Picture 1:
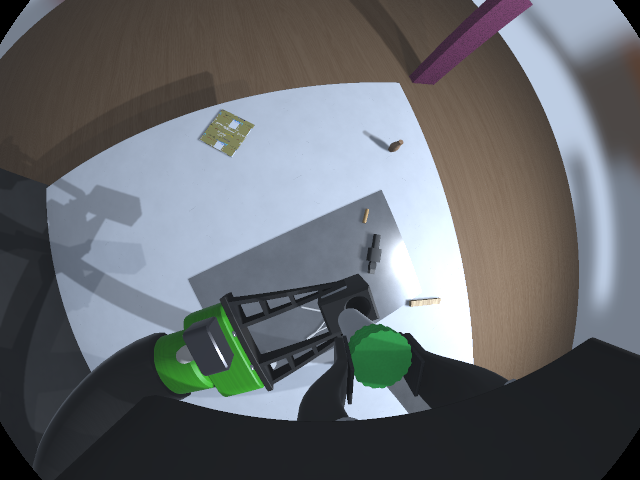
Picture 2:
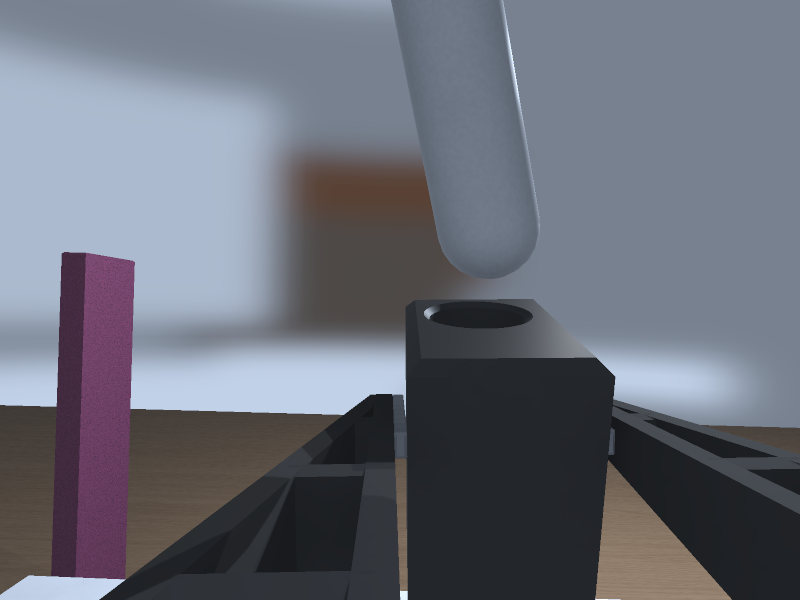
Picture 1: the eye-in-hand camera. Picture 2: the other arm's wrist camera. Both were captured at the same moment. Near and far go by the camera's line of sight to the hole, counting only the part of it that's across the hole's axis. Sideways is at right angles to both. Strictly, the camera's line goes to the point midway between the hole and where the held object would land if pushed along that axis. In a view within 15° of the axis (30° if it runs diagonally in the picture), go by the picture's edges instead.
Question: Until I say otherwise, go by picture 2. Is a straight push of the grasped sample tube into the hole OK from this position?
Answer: Not yet. Tilt the grasped sample tube's rear end 12° right and 2° toward the camera, pivoting on its tip. Shift the grasped sample tube 3.4 mm left and 8.9 mm away from the camera. Then push it straight in.
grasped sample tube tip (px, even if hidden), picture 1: [348, 318]
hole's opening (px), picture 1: [357, 308]
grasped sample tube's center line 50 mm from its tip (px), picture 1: [359, 331]
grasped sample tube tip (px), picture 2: [496, 276]
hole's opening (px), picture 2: [477, 313]
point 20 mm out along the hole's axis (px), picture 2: [480, 213]
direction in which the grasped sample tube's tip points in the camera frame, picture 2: [0.21, 0.97, 0.15]
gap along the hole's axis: 9.3 mm
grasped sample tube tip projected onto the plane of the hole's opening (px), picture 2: [495, 326]
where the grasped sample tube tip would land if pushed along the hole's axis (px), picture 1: [347, 314]
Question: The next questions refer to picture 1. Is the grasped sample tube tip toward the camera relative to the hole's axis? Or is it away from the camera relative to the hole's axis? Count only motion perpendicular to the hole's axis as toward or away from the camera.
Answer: away
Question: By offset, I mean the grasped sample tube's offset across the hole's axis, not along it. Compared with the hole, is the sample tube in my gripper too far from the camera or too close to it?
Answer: It's too far from the camera.
